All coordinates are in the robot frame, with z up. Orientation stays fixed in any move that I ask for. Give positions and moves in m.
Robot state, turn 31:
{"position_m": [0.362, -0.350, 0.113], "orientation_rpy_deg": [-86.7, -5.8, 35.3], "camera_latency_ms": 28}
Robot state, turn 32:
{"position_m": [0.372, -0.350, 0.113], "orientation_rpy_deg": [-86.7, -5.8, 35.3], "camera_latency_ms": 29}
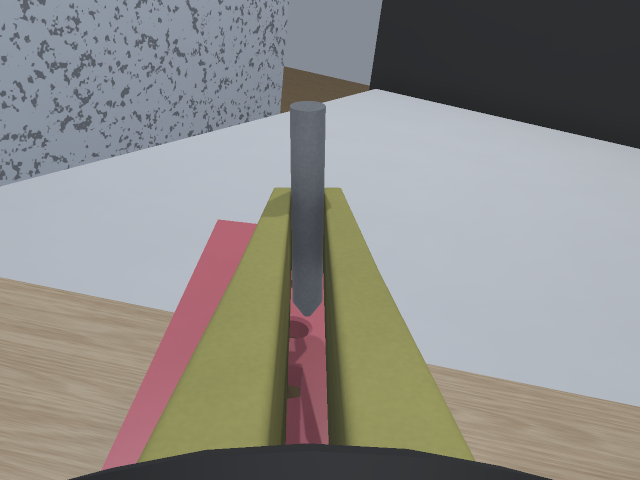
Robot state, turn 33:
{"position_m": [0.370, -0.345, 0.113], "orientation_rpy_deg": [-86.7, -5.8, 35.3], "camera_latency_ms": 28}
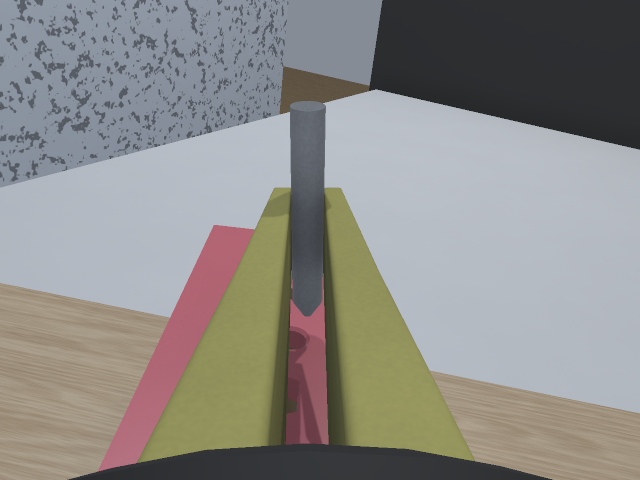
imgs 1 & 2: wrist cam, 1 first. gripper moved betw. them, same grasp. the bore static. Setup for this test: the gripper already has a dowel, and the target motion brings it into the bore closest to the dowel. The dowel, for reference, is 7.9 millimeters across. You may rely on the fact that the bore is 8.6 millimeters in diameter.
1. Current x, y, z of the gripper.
[0.370, -0.345, 0.113]
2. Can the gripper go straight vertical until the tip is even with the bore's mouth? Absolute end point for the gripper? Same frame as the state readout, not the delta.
[0.370, -0.345, 0.108]
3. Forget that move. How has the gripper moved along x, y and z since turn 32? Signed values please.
[-0.002, 0.005, 0.000]
